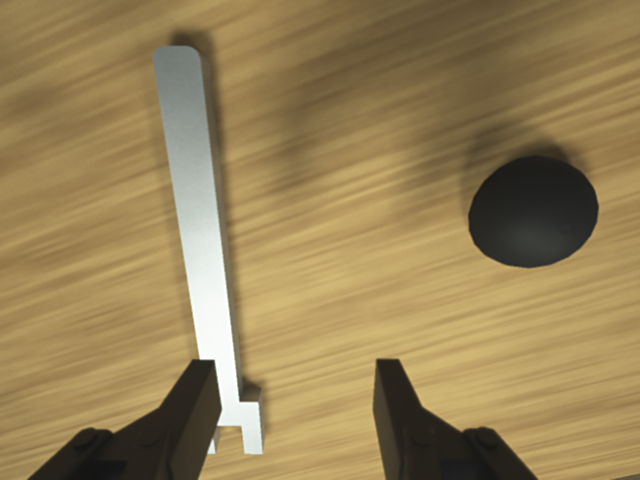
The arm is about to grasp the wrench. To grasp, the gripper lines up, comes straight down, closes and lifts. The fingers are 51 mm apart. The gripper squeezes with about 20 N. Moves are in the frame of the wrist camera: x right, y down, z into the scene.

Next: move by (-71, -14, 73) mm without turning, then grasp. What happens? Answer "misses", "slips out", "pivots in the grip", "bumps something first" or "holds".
bumps something first
